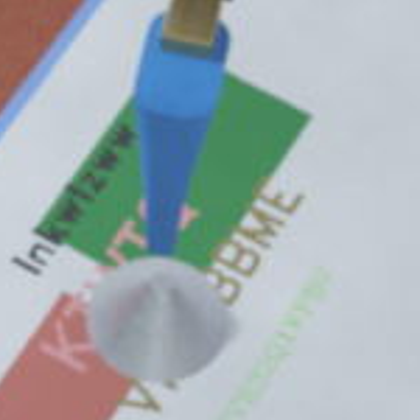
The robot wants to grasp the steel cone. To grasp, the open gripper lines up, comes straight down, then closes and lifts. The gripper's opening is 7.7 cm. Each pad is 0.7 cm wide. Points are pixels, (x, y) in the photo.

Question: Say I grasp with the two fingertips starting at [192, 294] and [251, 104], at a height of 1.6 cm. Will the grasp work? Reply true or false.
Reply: false
